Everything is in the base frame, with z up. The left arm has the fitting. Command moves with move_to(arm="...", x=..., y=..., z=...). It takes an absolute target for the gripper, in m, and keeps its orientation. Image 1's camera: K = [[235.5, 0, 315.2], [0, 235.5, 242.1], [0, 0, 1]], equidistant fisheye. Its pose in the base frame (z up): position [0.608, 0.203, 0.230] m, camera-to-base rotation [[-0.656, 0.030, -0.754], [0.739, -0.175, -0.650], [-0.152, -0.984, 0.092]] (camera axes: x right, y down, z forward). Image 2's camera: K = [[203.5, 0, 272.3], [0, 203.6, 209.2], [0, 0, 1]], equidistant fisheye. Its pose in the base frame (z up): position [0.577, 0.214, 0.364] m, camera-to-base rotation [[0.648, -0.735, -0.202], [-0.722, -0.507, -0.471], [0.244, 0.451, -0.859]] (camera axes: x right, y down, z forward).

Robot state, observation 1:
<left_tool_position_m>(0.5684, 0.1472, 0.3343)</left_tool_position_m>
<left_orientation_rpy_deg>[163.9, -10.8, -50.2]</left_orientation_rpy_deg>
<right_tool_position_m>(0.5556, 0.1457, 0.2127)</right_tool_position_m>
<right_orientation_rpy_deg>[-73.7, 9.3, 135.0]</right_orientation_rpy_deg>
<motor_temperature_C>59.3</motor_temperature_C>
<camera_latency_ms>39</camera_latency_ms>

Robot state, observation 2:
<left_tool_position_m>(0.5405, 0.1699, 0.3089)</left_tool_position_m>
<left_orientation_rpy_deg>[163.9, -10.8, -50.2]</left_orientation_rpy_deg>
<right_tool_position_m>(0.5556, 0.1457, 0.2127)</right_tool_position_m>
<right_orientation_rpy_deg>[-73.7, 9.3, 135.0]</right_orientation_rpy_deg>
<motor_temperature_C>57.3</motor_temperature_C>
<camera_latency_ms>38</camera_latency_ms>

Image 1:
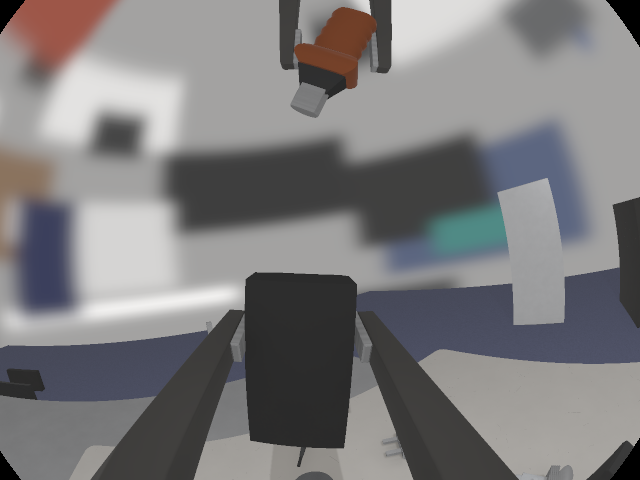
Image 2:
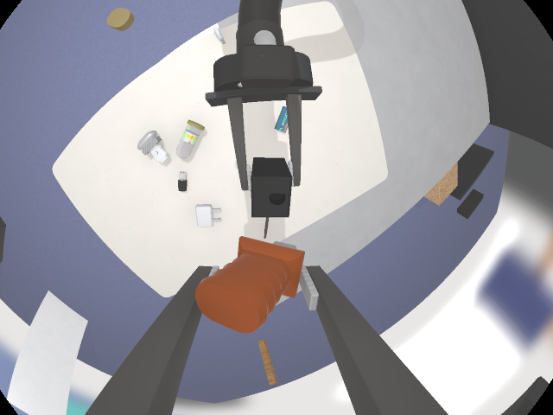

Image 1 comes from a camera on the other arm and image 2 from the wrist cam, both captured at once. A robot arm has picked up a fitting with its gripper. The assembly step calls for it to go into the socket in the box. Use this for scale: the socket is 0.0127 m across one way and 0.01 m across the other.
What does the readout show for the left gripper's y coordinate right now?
0.1699

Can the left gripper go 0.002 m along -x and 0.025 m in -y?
move_to(arm="left", x=0.5385, y=0.1449, z=0.3089)
